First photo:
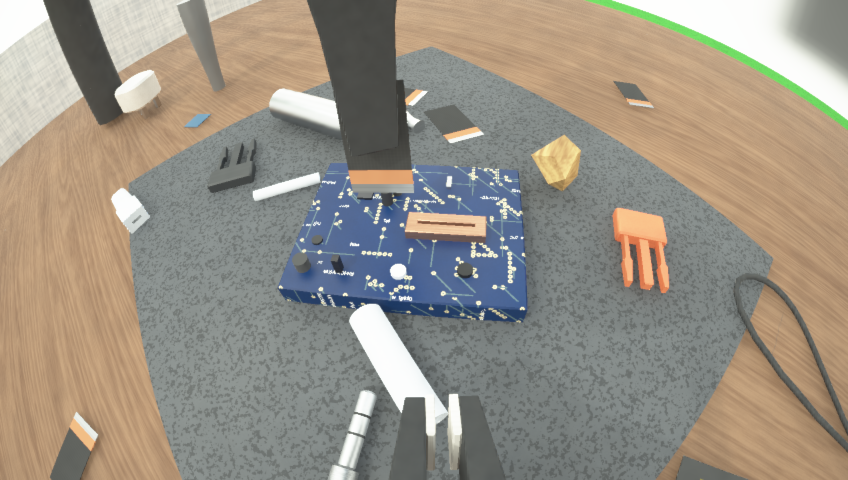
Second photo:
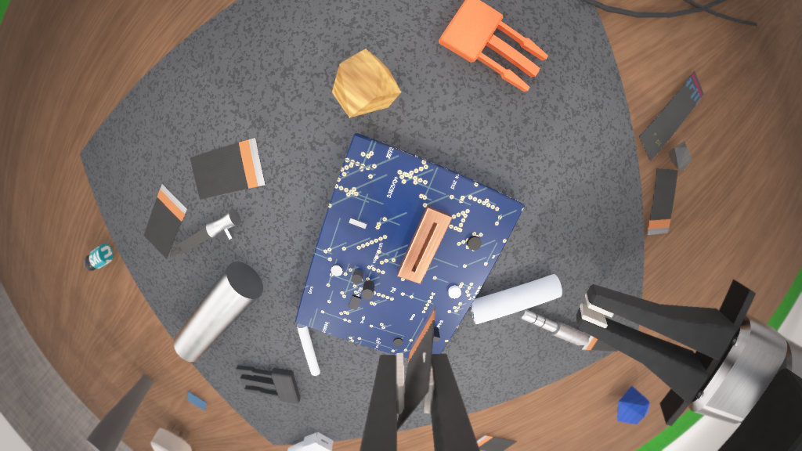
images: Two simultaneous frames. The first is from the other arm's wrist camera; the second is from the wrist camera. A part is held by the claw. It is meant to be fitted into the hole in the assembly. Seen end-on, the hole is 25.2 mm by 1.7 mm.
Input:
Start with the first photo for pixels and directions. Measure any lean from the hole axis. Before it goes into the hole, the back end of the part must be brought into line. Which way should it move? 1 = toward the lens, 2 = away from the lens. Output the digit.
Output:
1
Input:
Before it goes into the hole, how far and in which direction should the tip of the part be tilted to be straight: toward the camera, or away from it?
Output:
9° away from the camera
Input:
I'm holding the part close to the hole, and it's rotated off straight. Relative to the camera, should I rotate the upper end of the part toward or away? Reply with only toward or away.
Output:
toward
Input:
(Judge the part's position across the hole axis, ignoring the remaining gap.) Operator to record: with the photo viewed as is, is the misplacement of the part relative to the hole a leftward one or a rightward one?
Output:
Leftward
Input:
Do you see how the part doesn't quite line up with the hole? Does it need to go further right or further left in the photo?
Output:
It needs to go further right.
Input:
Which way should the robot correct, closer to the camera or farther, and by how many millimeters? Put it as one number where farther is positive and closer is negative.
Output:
+2.9 mm
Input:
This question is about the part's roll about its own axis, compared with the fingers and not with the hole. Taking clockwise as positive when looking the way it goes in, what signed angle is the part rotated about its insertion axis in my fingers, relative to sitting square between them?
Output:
22°
